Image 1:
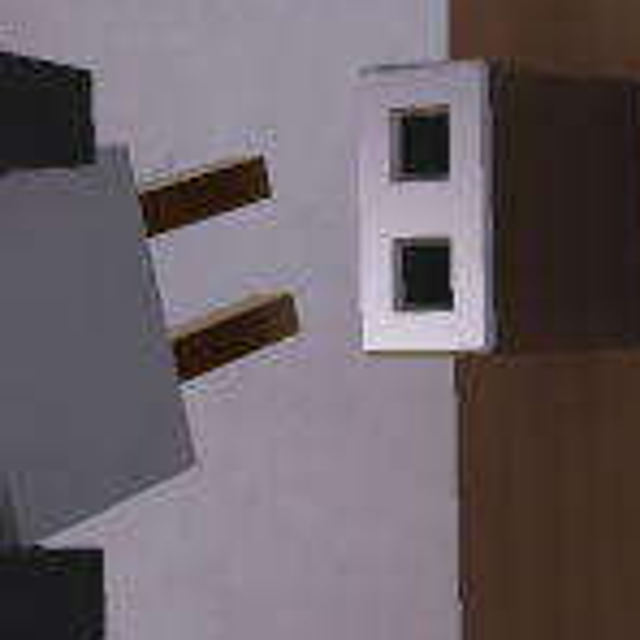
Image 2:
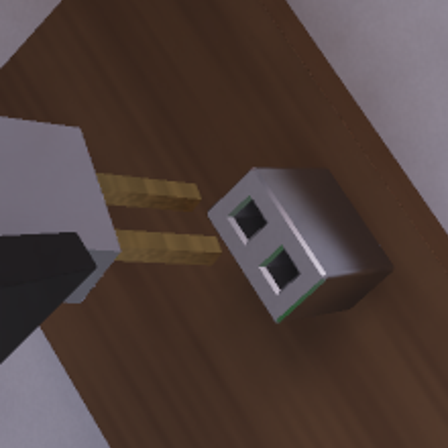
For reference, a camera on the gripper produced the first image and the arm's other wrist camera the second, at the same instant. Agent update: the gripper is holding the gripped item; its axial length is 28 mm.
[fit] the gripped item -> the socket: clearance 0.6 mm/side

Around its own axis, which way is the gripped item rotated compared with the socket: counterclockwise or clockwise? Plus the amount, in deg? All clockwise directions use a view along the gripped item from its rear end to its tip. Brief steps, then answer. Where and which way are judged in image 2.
Across its tip, its midline runs from (191, 190) to (217, 259)
Matched to the socket, that would run from (191, 190) to (217, 259)
So it's rolled about 0°
So: 0°
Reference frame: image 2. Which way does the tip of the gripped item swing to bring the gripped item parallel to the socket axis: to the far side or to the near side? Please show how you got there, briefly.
If it were straight, the gripped item would be seen about 42° from end-on
It's seen about 57° from end-on
Its rear end leans 57 - 42 = 15° to the far side, so its tip points to the near side
So: far side
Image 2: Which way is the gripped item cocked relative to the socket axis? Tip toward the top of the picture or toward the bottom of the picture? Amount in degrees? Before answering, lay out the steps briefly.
Tip at (203, 224)
20 mm back along its center line: (30, 210)
If it were straight, that would be at (63, 231)
The difference has a component of 24.3 px toward the top of the picture
At about 9.74 px/mm, that's 24.3 / 9.74 = 2.5 mm
Its rear end leans asin(2.5 / 20) = 7° that way, so its tip points toward the bottom of the picture
So: down, 7°
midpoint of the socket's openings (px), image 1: (420, 209)
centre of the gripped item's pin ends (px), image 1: (263, 245)
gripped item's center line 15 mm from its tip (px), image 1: (82, 312)
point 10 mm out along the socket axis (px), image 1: (295, 203)
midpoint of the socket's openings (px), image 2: (263, 244)
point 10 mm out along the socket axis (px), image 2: (207, 249)
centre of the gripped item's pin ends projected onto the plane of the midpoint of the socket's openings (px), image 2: (263, 221)
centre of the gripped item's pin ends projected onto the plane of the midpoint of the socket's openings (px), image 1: (396, 249)
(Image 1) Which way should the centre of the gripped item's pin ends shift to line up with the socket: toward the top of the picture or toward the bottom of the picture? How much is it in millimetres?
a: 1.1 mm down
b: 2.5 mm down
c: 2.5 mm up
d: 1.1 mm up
c
